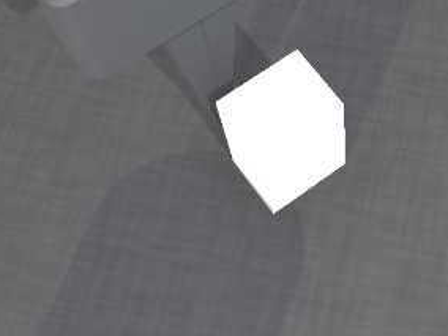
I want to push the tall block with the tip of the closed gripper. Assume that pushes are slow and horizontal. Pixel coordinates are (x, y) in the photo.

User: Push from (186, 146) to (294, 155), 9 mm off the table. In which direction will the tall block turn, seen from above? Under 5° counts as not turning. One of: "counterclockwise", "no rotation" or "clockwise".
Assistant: counterclockwise
